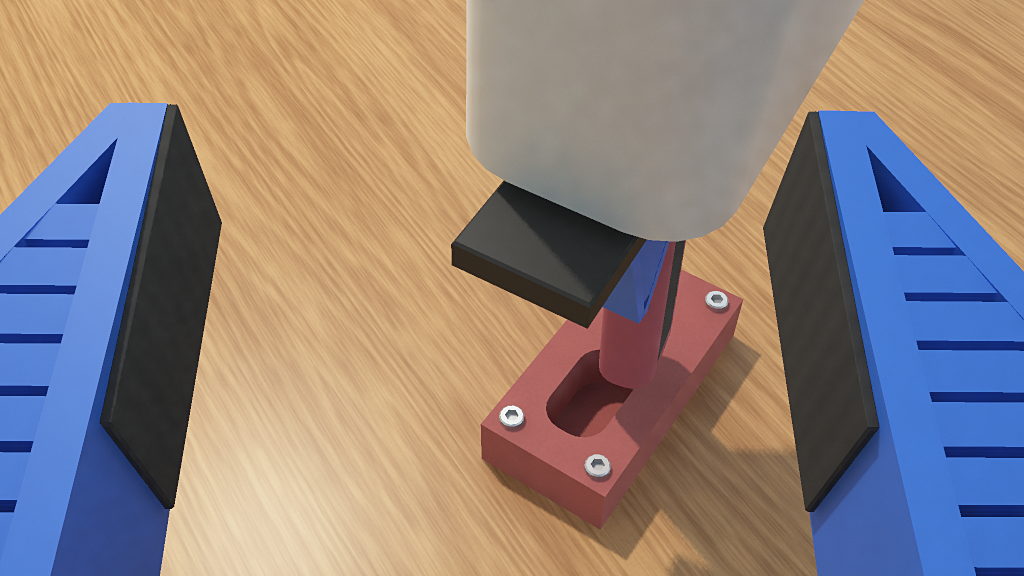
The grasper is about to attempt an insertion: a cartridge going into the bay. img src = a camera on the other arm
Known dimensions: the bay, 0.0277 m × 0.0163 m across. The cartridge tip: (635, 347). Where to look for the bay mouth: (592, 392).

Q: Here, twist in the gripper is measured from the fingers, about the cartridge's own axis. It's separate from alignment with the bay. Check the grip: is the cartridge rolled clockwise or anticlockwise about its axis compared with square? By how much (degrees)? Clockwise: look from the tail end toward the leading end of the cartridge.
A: Anticlockwise, 8°
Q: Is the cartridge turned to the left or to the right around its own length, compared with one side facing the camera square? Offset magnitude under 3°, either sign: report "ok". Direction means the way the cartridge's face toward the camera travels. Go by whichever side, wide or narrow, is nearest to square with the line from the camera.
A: Left
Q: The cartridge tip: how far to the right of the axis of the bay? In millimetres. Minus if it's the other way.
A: 9.0
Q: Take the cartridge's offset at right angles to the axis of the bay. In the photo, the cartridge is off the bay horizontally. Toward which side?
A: The right side
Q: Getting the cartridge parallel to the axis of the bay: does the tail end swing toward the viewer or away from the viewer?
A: Away
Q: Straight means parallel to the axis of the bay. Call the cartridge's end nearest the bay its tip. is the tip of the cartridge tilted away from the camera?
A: yes
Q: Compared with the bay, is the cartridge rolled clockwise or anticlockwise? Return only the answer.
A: Anticlockwise
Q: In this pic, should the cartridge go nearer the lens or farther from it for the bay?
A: Nearer
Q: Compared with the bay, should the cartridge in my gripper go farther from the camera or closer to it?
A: It should go closer to the camera.
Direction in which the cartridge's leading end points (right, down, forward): [0.02, 0.61, 0.79]
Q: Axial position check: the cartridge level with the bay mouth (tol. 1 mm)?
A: No
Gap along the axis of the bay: 11.7 mm
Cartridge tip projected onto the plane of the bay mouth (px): (630, 375)
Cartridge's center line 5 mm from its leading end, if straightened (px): (637, 335)
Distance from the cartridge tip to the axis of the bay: 11.4 mm
